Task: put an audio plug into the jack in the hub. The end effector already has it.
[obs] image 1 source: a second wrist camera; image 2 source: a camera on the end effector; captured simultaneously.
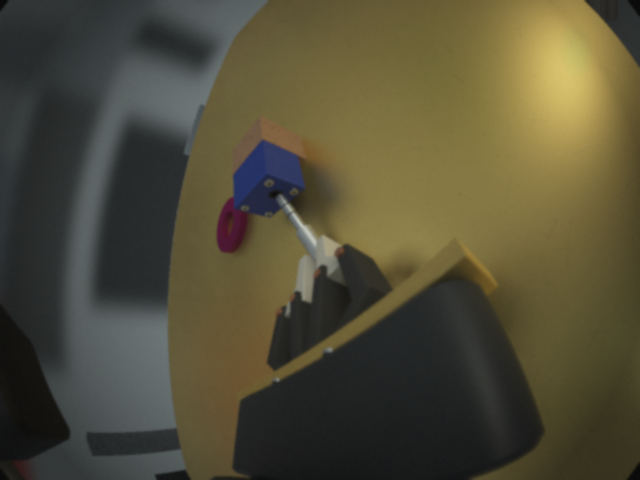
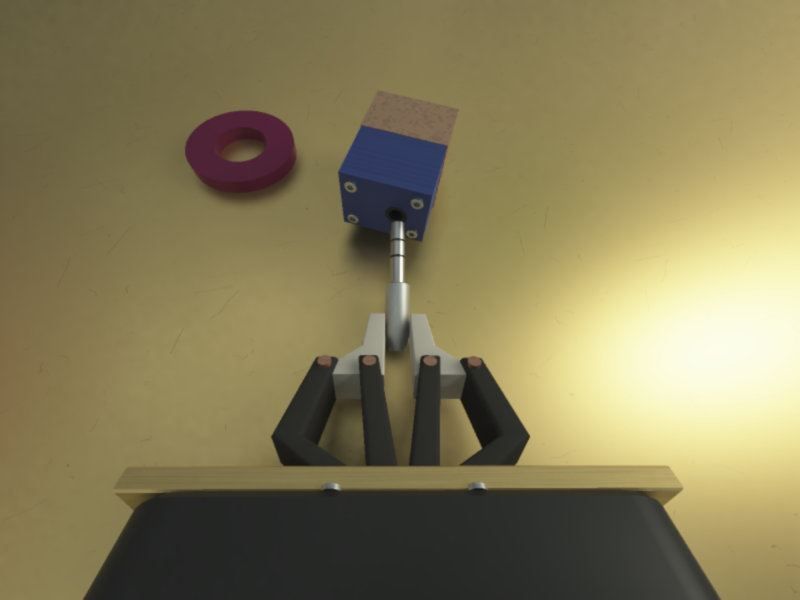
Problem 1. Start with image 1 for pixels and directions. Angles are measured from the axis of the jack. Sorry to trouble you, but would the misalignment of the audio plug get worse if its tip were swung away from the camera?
Yes
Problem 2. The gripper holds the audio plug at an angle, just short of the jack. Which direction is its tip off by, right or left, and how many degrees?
Left, 21.0 degrees
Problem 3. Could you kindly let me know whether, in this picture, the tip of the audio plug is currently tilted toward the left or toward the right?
The tip is tilted toward the left.
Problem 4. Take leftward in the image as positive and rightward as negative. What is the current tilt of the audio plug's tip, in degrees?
21.0°
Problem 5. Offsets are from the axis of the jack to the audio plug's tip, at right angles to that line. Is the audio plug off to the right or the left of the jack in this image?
The right
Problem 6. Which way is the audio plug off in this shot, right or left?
It's off to the right.
